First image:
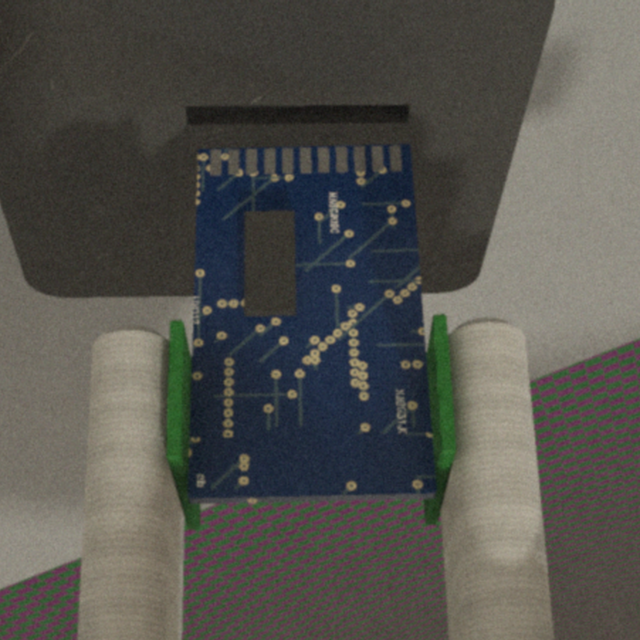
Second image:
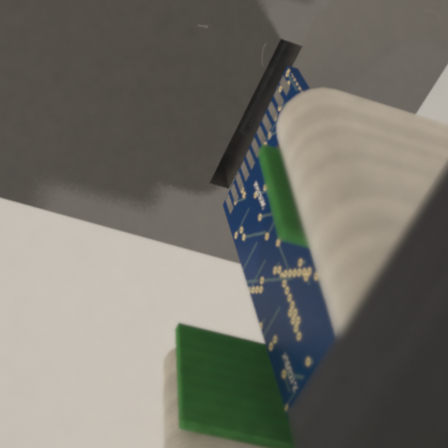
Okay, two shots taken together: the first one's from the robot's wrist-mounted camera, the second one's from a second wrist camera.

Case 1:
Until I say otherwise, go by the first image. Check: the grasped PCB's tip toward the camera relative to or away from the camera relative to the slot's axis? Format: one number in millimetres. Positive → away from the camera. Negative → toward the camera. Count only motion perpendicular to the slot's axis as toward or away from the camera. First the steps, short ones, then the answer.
The first image: tip at (304, 149), slot at (297, 114)
The second image: tip at (257, 139), slot at (253, 118)
Let g be the gap along the axis, d the offset away from the first image's camera, and s the offset to the right in the first image
s ≈ 0.6 mm
In the first image it looks 3.9 mm out along the axis: 0.79 g + 0.62 d = 3.9
In the second image it looks 3.1 mm out along the axis: 0.51 g - 0.51 d + 0.7 s = 3.1
Solving: g = 5.1 mm, d = -0.2 mm
Answer: -0.2
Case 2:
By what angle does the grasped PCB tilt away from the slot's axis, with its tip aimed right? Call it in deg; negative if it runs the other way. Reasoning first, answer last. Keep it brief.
Tip at (304, 149)
30 mm back along its center line: (309, 378)
If it were straight, that would be at (312, 389)
The difference has a component of 2.9 px left
At about 9.82 px/mm, that's 2.9 / 9.82 = 0.3 mm
Its tail end leans asin(0.3 / 30) = 1° that way, so its tip points right
Answer: 1
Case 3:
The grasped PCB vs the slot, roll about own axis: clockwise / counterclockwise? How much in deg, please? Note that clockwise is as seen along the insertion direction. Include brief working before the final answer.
Across its tip, its midline runs from (198, 152) to (410, 147)
Matched to the slot, that would run from (198, 149) to (409, 150)
So it's rolled about 2° counterclockwise
Answer: Counterclockwise, 2 degrees
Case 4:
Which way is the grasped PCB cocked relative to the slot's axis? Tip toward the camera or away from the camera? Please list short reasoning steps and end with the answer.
Tip at (304, 149)
30 mm back along its center line: (309, 378)
If it were straight, that would be at (312, 389)
The difference has a component of 10.2 px toward the camera
At about 4.37 px/mm, that's 10.2 / 4.37 = 2.3 mm
Its tail end leans asin(2.3 / 30) = 4° that way, so its tip points away from the camera
Answer: Away
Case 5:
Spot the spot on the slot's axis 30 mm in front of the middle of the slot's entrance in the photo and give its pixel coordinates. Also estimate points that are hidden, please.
(305, 346)
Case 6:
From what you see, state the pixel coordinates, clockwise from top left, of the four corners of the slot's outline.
(185, 106), (410, 104), (407, 122), (187, 124)
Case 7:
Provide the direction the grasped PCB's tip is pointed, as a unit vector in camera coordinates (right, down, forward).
[-0.02, -0.87, 0.50]
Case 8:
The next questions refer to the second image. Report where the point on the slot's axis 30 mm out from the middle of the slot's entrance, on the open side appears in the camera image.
(290, 247)
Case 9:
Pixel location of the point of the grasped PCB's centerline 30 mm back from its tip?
(319, 284)
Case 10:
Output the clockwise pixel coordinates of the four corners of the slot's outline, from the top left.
(281, 38), (302, 46), (228, 188), (209, 183)
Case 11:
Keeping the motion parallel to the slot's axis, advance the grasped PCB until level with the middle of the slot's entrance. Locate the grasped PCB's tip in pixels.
(252, 122)
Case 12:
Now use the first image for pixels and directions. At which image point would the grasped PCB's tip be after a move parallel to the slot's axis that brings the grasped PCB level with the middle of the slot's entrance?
(303, 113)
